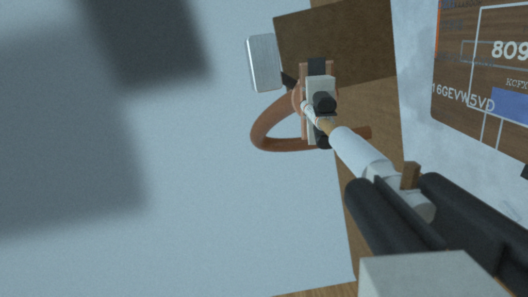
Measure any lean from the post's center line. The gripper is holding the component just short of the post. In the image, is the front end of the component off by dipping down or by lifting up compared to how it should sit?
up
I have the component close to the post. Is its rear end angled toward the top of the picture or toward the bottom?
Bottom
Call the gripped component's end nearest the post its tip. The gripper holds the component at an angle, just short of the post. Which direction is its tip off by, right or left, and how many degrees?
Left, 7 degrees
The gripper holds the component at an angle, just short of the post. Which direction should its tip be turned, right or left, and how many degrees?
Right, 7 degrees
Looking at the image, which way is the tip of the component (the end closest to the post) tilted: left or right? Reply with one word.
left
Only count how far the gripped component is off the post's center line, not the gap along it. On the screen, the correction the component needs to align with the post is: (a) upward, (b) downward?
(b) downward
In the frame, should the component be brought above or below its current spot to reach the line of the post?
Below
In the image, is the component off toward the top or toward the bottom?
Top
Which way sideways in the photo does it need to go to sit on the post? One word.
right
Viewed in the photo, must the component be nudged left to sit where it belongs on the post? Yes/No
No
